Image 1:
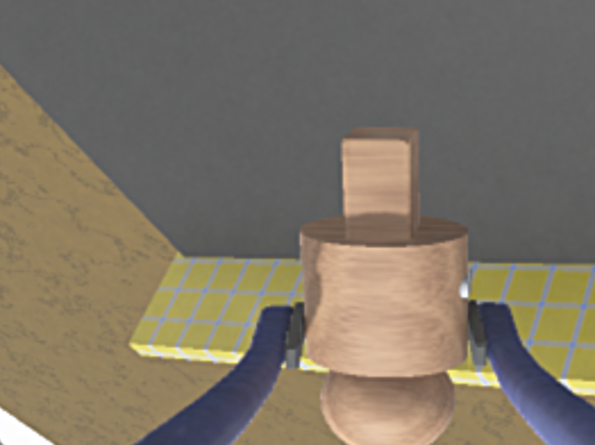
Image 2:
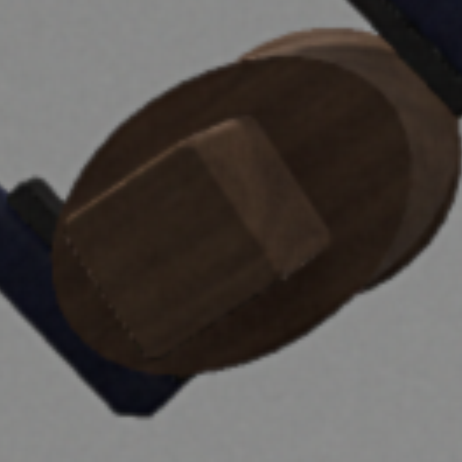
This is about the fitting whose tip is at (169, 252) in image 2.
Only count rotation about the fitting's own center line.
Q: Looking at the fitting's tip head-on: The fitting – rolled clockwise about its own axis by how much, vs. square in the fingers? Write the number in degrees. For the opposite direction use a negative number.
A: 10

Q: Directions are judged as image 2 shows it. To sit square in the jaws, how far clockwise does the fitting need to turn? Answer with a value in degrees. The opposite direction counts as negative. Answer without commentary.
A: -10

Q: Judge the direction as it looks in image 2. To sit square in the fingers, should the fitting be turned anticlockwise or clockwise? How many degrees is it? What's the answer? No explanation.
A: 10° anticlockwise
